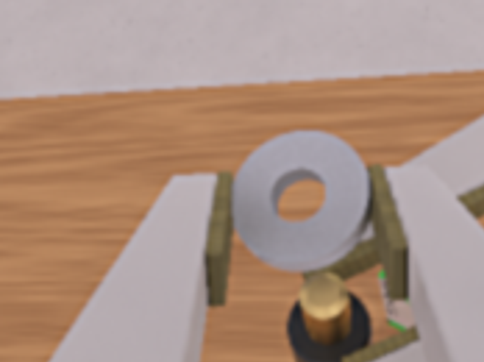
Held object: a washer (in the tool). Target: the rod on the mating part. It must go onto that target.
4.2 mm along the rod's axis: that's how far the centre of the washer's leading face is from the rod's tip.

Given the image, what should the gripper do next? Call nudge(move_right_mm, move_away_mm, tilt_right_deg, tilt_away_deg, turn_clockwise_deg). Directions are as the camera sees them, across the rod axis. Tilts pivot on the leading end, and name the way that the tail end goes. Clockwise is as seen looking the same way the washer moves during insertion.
nudge(0.5, -13.1, 11, -1, 0)

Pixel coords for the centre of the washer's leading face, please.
(304, 205)

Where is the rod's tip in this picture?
(323, 292)

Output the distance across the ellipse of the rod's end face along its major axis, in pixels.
33

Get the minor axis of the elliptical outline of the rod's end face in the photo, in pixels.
31

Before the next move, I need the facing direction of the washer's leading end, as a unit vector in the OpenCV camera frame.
[0.31, 0.38, 0.87]

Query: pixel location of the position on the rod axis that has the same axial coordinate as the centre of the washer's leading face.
(321, 283)

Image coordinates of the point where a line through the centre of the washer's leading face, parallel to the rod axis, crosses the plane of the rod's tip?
(306, 216)
